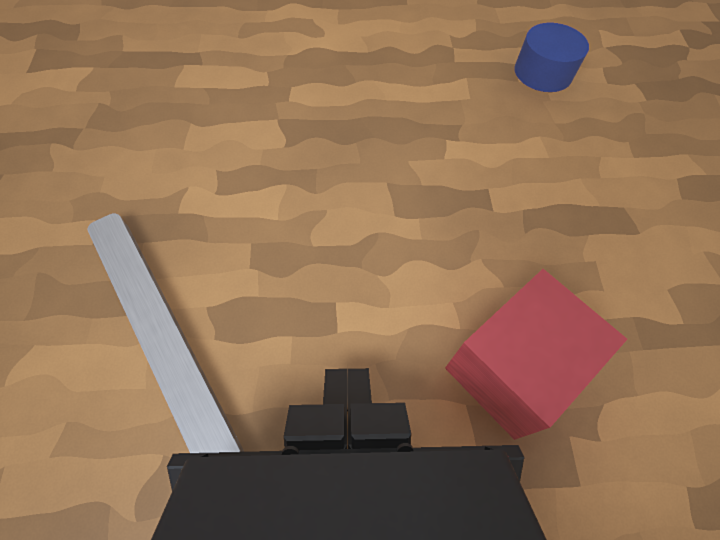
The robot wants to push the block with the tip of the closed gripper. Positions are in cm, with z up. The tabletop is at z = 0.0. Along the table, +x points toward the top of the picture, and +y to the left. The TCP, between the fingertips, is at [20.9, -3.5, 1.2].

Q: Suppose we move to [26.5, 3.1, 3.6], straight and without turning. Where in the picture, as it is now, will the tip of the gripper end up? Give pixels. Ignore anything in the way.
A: [193, 243]

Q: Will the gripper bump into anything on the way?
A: No
